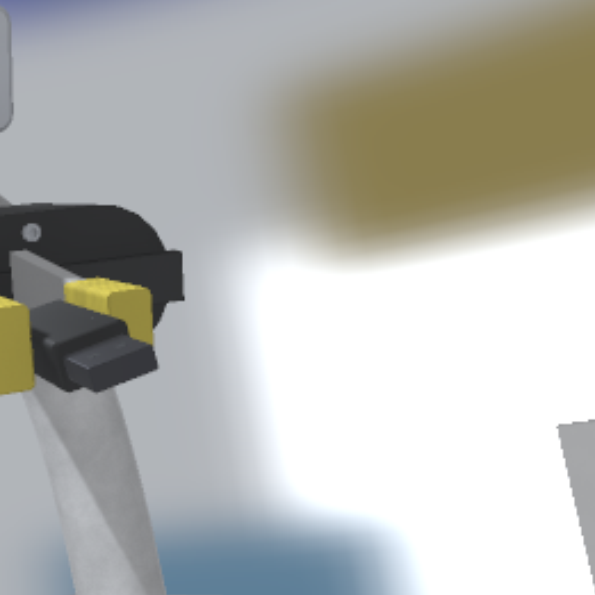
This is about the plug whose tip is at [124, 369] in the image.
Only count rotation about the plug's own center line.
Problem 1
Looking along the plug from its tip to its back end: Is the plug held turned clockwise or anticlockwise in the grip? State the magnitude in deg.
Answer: anticlockwise, 12 degrees
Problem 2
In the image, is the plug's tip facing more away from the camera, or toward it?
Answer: toward
